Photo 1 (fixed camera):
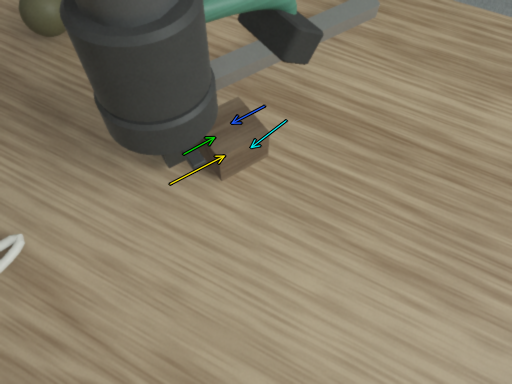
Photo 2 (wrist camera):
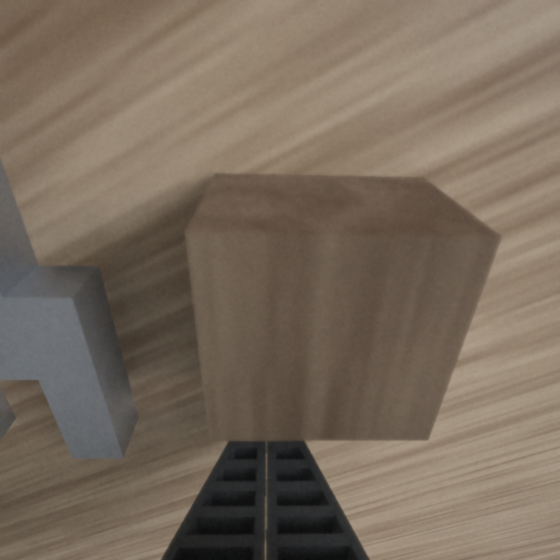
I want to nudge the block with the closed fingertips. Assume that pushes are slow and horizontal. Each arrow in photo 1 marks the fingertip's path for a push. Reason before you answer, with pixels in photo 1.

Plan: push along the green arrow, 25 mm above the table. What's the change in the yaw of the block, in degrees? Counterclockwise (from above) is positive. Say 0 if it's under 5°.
Center of mass: [230, 138]
Path: [183, 154] to [214, 137]
The line of the push goes through the center of mass.
That leaves almost no lever to turn it.
Answer: 0
